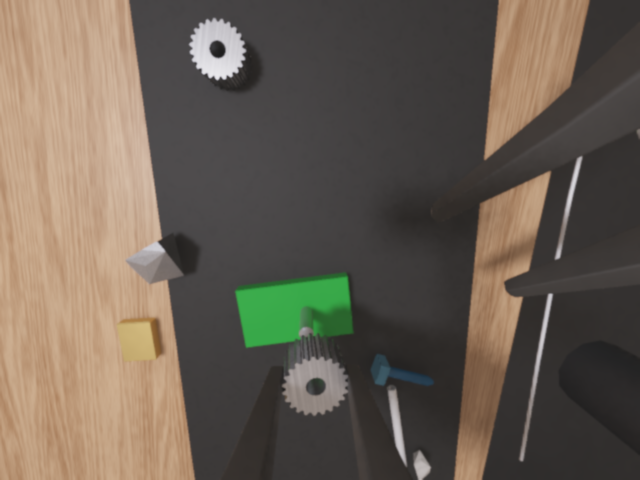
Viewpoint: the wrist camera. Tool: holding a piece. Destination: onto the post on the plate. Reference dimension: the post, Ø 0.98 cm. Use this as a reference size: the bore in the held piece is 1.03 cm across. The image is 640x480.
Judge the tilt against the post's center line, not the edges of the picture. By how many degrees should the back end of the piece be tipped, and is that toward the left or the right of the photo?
3°, toward the left.
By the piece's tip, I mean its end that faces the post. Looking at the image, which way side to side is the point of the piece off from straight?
Left
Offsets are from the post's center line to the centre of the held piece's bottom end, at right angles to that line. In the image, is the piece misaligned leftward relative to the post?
No
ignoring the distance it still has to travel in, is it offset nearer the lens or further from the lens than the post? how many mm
further from the lens, 1.5 mm
